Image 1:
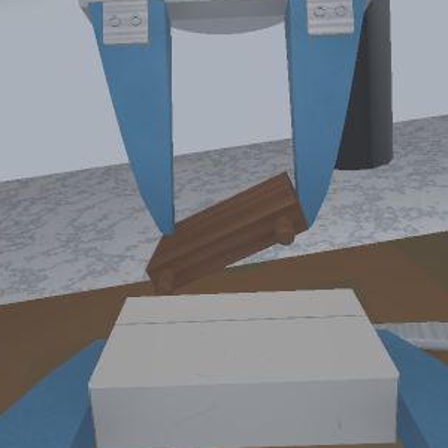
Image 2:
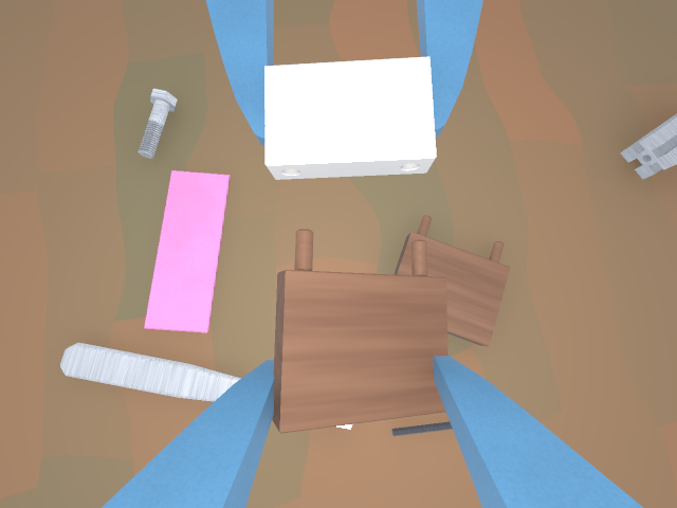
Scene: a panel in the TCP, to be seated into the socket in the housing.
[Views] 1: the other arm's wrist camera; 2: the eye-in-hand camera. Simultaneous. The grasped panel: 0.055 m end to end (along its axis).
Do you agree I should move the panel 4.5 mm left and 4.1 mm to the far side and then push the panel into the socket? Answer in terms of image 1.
No. That move goes the wrong way. Tilt the panel's tail end 3° left, pivoting on its leading end. Roll it 24° counterclockwise, as seen from its tail end. Move the panel 4.5 mm right and 4.1 mm to the far side. Then guide it straight in.
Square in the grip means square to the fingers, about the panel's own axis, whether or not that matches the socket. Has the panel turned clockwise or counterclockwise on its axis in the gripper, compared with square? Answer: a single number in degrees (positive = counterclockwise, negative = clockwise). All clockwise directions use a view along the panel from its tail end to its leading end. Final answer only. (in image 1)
-24
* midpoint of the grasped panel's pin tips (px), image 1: [223, 266]
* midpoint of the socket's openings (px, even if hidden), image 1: [239, 318]
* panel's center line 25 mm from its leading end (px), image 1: [227, 236]
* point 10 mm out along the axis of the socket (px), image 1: [239, 300]
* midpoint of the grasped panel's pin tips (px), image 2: [365, 235]
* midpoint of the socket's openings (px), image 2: [350, 169]
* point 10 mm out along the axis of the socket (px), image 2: [351, 198]
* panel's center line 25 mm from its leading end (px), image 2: [365, 314]
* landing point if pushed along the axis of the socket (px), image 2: [363, 164]
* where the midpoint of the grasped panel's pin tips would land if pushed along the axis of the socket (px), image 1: [221, 303]
